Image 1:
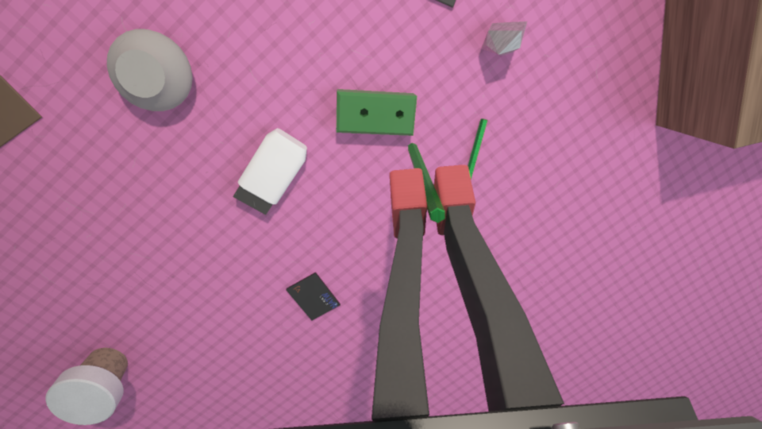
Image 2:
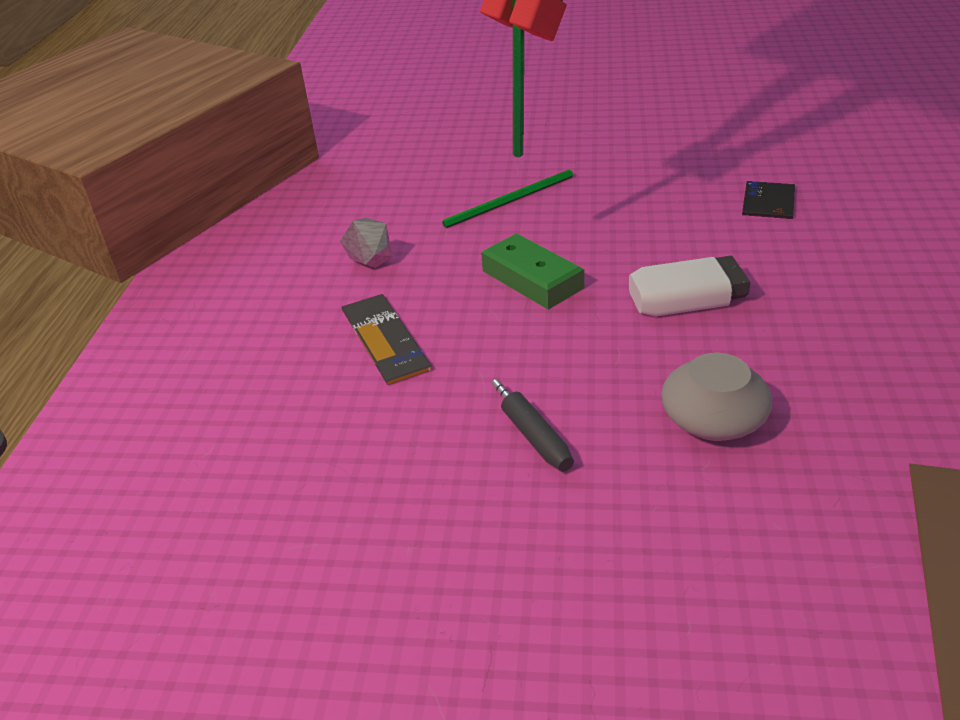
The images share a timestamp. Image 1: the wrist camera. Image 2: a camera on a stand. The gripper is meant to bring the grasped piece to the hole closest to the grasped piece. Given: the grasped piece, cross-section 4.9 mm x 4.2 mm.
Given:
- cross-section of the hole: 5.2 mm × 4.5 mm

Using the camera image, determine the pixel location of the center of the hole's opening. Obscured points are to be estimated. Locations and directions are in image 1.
[399, 114]
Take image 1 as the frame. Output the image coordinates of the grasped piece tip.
[412, 147]
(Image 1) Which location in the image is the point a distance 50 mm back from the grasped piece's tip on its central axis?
[424, 181]
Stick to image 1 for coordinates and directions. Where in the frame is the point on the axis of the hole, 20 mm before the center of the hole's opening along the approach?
[405, 121]
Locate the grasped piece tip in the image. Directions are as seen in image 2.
[518, 155]
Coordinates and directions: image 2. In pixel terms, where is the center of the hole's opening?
[511, 247]
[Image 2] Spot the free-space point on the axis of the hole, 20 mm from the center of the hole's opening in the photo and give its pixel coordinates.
[508, 209]
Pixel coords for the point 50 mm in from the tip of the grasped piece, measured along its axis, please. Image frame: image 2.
[518, 44]
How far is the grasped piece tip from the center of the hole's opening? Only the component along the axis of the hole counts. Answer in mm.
44.0 mm
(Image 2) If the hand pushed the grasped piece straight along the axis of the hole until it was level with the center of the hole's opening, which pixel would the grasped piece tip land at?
[522, 241]
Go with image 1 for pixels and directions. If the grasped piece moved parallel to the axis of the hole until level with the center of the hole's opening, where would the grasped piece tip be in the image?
[398, 126]
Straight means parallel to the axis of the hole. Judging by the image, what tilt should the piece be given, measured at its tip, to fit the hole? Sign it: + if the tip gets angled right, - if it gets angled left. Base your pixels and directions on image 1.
-5°
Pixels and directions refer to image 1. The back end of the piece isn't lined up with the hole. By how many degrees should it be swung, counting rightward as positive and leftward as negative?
+5°
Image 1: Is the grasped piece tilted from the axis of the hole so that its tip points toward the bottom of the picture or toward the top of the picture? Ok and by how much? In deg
down, 1°
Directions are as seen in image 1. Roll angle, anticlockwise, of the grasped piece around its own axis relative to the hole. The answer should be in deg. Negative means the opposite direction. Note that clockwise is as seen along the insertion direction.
8
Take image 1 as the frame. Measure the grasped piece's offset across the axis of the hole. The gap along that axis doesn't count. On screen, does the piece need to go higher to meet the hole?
Yes
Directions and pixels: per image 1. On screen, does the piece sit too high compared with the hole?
No
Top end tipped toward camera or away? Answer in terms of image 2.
toward
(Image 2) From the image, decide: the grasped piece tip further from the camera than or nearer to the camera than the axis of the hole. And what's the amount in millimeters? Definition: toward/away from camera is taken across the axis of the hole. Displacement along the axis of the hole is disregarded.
further, 4.4 mm
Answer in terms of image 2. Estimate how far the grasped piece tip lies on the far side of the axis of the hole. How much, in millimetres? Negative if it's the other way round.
4.4
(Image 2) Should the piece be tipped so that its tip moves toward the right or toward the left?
Its tip should move toward the right.
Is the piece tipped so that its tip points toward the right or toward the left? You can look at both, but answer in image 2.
Its tip points toward the left.
